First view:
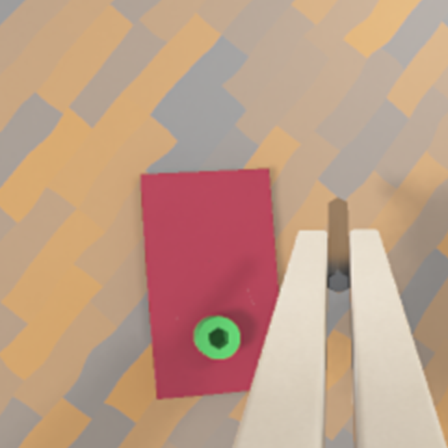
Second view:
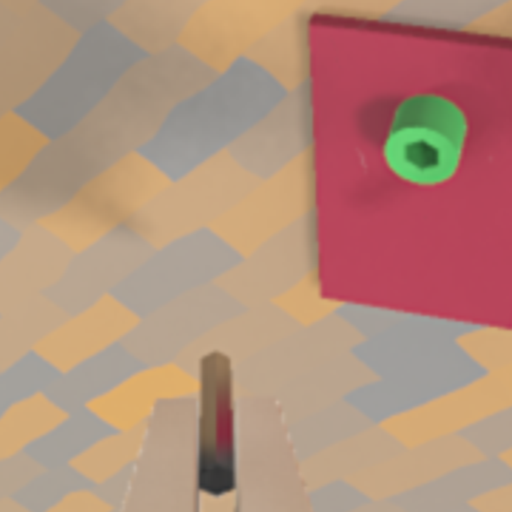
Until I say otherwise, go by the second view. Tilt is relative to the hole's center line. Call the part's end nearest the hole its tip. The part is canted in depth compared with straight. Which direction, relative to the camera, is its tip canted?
Away from the camera
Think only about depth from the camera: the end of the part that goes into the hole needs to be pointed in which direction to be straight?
Toward the camera
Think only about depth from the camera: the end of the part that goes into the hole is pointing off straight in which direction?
Away from the camera
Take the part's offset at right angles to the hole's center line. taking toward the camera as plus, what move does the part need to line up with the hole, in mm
+32.5 mm
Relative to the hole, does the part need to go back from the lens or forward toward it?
Forward toward the lens, 32.5 mm.
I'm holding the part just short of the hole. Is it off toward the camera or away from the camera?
It's off away from the camera.
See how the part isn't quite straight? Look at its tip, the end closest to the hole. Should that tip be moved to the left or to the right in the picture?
Right
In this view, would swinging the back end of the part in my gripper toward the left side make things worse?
No
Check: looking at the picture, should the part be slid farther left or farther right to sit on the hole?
Farther right
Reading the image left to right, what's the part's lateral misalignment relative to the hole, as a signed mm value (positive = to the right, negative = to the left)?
-16.9 mm
